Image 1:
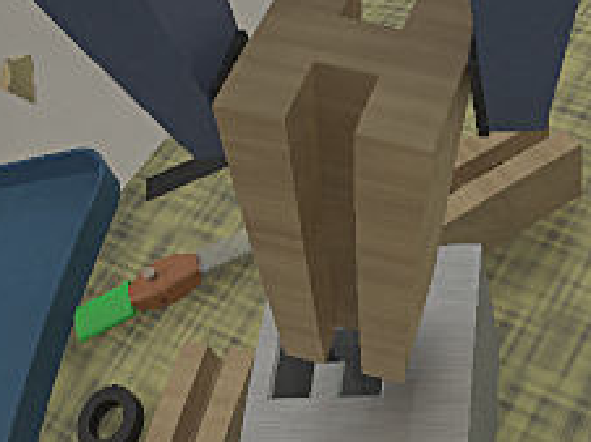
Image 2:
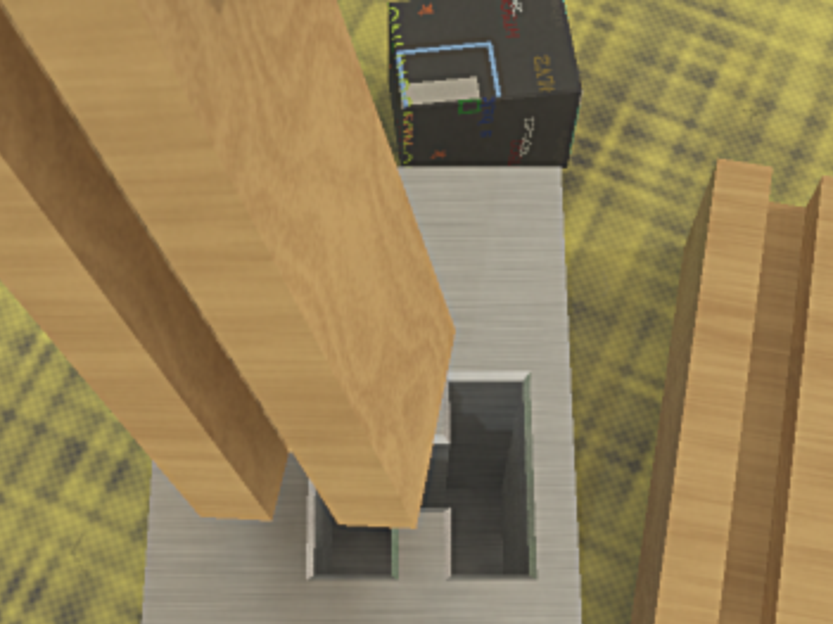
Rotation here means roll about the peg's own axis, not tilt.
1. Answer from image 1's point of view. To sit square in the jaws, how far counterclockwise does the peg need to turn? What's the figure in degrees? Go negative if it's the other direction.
11
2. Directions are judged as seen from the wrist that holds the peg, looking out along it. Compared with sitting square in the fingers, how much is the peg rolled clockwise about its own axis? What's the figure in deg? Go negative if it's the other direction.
11
